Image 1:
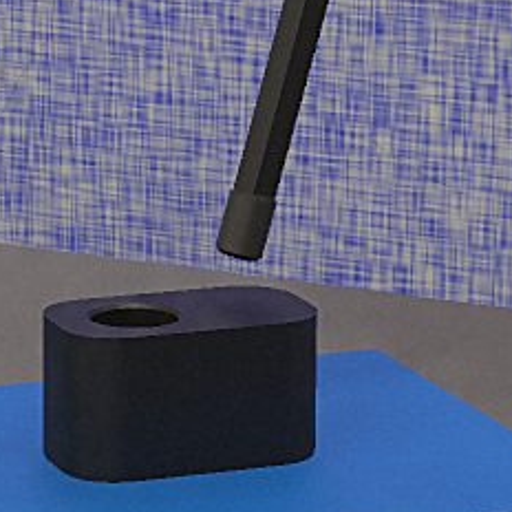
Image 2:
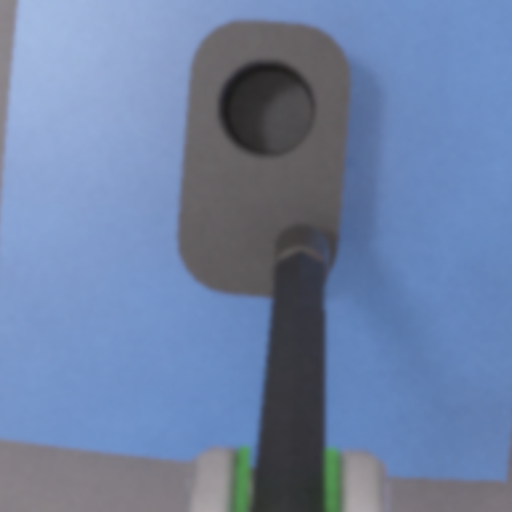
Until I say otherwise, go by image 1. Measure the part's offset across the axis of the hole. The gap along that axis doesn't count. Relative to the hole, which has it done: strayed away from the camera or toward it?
away

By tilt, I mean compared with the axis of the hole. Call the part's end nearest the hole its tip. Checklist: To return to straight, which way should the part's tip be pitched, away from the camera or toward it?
The tip should be pitched 6° away from the camera.

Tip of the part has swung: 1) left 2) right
1

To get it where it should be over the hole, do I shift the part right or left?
left

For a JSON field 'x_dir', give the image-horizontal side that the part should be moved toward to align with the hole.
left

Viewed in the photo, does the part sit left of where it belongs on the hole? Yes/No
No
